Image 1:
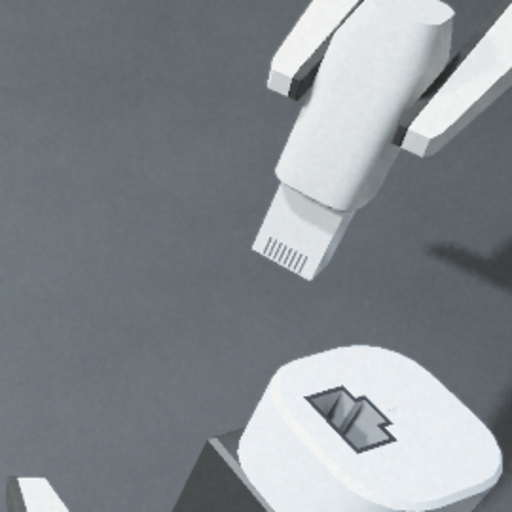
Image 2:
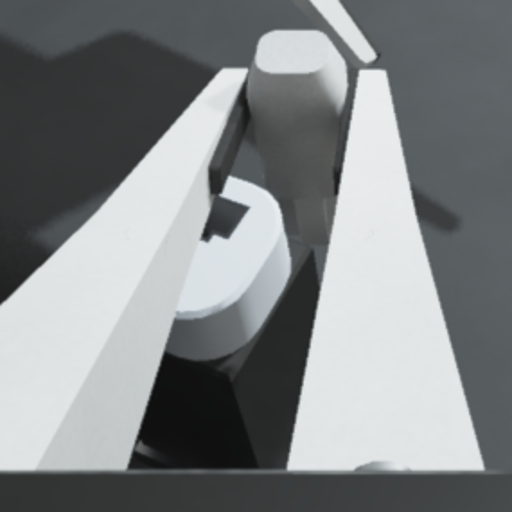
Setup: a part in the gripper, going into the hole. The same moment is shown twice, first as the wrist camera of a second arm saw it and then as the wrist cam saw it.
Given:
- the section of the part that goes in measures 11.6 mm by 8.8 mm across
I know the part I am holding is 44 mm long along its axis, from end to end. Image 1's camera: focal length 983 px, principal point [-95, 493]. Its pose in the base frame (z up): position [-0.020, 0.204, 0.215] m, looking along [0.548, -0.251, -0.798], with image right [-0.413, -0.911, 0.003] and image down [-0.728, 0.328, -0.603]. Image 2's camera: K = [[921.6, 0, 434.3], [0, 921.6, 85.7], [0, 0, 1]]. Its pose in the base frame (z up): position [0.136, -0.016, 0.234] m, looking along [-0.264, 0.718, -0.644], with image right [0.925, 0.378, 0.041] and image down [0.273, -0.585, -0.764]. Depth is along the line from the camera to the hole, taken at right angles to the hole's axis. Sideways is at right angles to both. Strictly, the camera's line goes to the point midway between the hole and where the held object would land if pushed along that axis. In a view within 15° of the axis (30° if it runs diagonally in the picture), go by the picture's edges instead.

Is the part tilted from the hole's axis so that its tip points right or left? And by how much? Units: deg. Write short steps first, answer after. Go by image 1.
Tip at [289, 257]
30 mm back along its center line: [366, 97]
If it were straight, that would be at [366, 97]
The difference has a component of 0.0 px right
At about 6.76 px/mm, that's 0.0 / 6.76 = 0.0 mm
Its rear end leans asin(0.0 / 30) = 0° that way
Answer: 0°
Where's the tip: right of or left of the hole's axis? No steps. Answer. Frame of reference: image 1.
Left
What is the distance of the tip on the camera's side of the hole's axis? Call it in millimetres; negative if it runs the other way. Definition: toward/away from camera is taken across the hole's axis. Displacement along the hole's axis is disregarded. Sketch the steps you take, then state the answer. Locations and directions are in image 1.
Image 1: tip at [289, 257], hole at [349, 418]
Image 2: tip at [317, 221], hole at [210, 212]
Let g be the gap along the axis, d the offset away from image 1's camera, and s the offset to the right in image 1
s ≈ -21.8 mm
In image 1 it looks 19.6 mm out along the axis: 0.79 g + 0.62 d + 0.05 s = 19.6
In image 2 it looks -7.4 mm out along the axis: 0.63 g - 0.77 d + 0.15 s = -7.4
Solving: g = 13.4 mm, d = 16.3 mm
Answer: -16.3
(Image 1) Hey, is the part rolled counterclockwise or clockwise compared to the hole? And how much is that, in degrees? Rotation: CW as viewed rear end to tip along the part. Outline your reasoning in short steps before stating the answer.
Across its tip, its midline runs from [260, 242] to [318, 273]
Matched to the hole, that would run from [268, 238] to [310, 277]
So it's rolled about 23° counterclockwise
Answer: Counterclockwise, 23°
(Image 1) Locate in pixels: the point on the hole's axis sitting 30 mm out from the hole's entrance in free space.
[439, 278]
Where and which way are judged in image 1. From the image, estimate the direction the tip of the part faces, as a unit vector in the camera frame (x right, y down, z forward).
[-0.09, 0.63, 0.77]
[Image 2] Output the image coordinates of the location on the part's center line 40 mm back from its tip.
[295, 69]
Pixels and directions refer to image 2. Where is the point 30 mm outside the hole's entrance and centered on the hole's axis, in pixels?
[182, 114]
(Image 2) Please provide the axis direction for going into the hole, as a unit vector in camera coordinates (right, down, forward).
[0.00, 0.70, 0.71]
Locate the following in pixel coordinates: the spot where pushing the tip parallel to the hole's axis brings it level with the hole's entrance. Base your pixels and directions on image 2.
[323, 261]
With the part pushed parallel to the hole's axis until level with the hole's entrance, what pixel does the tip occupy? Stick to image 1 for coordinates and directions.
[260, 316]
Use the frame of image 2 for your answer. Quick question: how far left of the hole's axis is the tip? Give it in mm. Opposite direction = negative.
-19.9
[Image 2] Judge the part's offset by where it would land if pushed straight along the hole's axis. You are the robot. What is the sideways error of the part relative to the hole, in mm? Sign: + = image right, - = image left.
+19.9 mm
